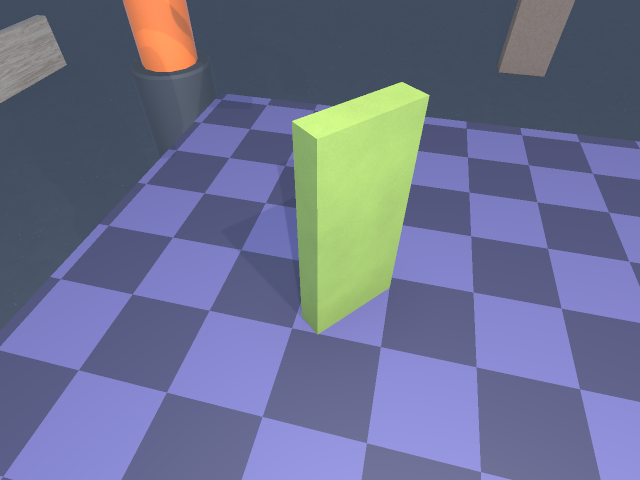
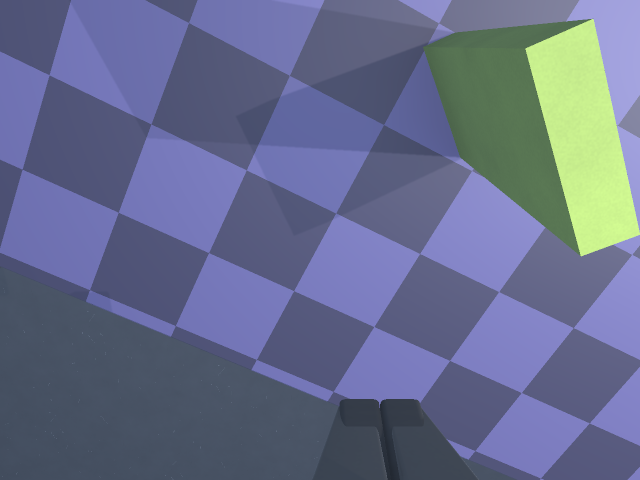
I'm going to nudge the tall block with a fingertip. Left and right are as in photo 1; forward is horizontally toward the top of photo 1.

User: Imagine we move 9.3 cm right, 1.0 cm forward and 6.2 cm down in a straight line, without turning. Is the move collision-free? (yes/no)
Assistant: yes
